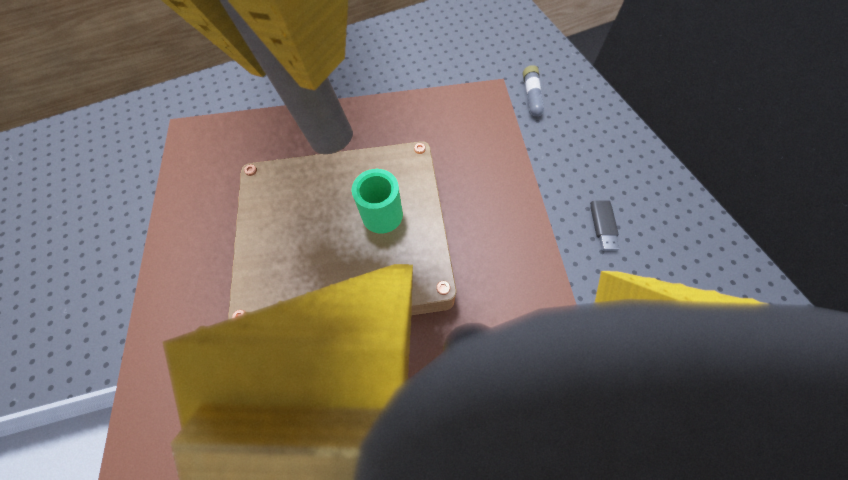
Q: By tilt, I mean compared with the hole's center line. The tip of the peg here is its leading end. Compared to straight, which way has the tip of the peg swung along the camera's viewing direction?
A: Toward the camera
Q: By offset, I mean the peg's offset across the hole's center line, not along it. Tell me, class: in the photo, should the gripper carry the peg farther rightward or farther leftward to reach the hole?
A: It should carry it farther rightward.
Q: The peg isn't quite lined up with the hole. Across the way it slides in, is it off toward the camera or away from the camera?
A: toward
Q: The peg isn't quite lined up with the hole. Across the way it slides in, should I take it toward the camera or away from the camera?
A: away
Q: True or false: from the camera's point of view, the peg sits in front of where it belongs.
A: True
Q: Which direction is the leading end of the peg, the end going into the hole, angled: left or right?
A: right
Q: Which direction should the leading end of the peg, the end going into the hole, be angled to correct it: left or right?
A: left
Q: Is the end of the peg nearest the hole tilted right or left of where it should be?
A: right
